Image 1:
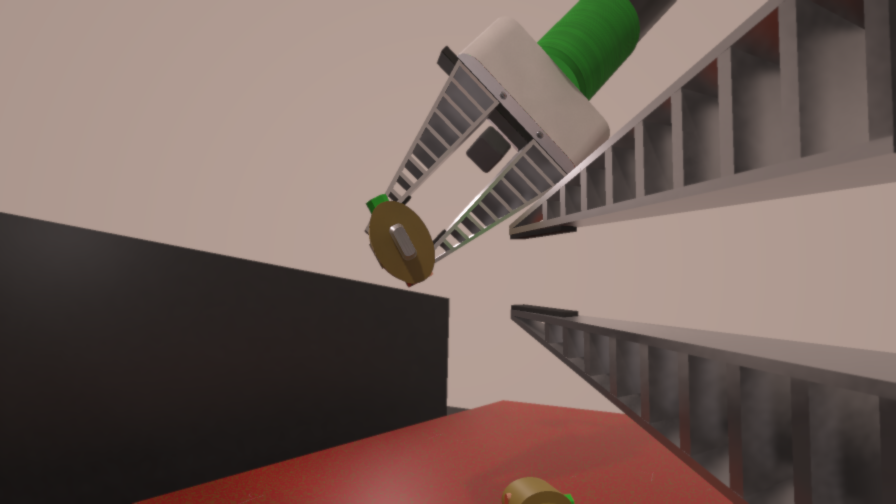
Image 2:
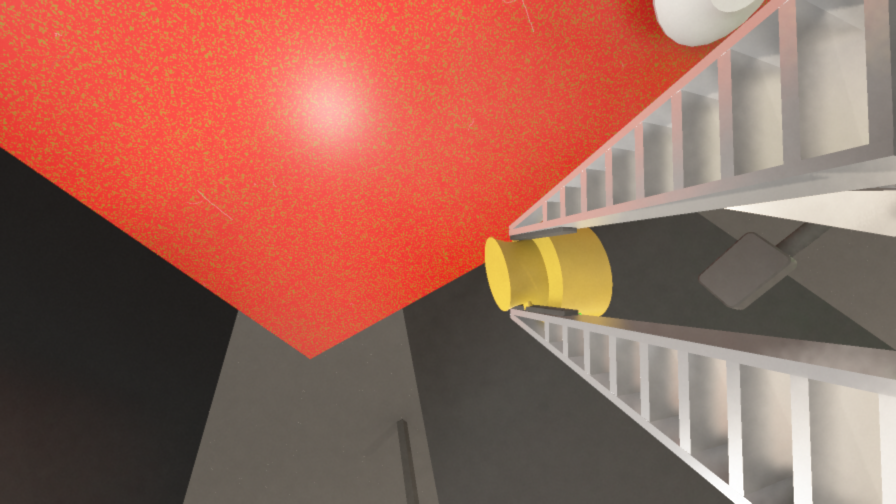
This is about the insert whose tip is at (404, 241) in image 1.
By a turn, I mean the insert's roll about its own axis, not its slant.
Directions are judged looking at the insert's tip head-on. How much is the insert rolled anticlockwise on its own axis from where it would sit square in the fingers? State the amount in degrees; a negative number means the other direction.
-18.6
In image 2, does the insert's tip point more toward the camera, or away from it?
Away
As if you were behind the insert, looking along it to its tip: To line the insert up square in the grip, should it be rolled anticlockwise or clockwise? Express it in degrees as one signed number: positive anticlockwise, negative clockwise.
-18.6
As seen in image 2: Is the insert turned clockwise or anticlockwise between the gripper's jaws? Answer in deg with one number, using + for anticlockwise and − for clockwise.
+18.6
